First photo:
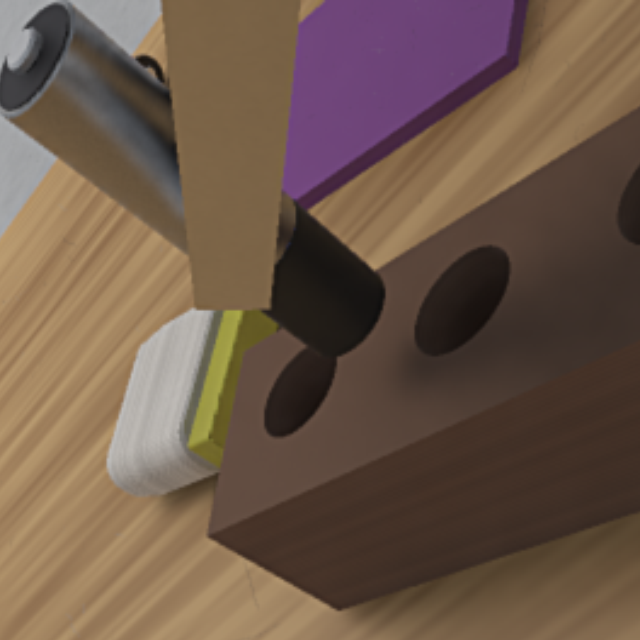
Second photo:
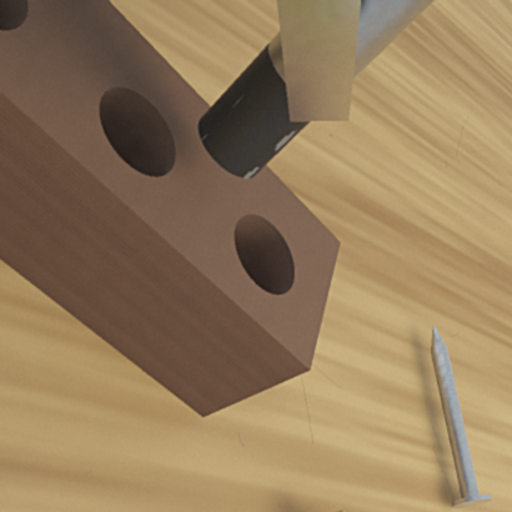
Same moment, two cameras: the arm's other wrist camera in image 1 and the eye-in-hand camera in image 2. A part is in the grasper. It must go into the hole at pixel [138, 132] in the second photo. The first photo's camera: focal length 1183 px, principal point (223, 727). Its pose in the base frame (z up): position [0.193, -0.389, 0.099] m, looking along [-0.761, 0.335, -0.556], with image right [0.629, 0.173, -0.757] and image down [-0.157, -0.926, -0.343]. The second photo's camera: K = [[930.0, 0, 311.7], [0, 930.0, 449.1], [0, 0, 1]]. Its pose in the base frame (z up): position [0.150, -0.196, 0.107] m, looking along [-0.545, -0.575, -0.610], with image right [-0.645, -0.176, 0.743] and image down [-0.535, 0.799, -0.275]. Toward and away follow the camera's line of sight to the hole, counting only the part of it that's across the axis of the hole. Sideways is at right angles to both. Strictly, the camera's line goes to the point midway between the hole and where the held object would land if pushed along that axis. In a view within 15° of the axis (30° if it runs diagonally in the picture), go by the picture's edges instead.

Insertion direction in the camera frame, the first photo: [0.76, 0.34, 0.56]
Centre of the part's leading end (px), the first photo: (348, 315)
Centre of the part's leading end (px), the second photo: (227, 148)
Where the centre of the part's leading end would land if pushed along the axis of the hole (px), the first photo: (393, 349)
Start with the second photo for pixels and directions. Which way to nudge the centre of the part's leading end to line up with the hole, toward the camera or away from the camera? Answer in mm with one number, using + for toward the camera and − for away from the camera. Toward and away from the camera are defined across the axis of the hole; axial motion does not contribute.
4.8
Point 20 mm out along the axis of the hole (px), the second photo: (241, 53)
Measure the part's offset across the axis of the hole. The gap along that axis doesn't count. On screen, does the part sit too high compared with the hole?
No
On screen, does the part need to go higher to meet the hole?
Yes
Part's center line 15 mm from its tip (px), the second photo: (298, 74)
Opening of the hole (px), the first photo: (460, 300)
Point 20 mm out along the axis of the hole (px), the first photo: (329, 190)
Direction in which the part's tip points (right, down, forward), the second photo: [-0.66, 0.43, 0.61]
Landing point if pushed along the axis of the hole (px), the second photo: (192, 172)
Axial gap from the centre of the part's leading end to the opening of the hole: 7.3 mm
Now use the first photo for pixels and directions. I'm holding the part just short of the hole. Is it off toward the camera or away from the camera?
It's off away from the camera.
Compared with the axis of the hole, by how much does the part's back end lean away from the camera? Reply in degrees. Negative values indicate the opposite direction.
-10
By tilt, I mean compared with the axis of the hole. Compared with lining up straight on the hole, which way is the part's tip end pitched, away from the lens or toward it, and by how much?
Away from the lens, 10°
